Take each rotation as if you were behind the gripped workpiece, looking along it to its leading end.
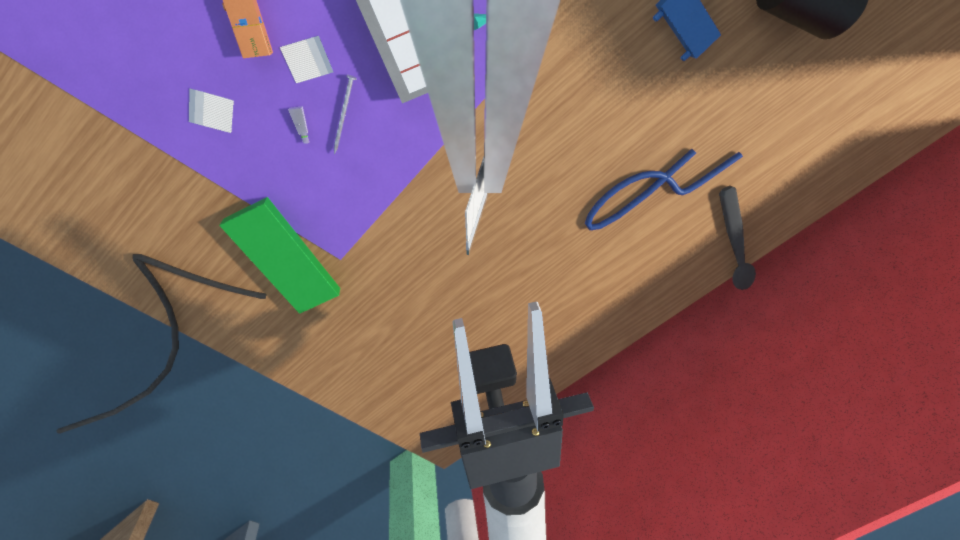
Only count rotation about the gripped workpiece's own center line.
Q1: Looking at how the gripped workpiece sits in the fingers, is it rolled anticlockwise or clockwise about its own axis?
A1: Clockwise
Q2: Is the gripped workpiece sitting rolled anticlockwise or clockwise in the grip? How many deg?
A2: 15.9 deg clockwise
